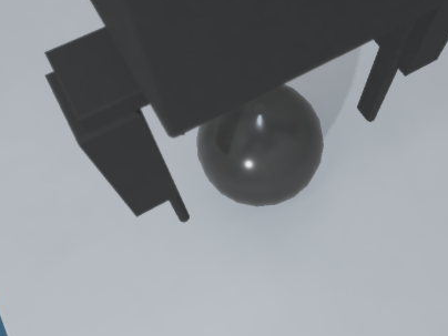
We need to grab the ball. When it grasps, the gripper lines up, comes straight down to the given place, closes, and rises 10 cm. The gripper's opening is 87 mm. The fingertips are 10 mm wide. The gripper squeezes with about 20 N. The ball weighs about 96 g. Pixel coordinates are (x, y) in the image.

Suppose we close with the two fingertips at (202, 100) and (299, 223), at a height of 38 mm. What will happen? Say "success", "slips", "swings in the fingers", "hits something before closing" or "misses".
success
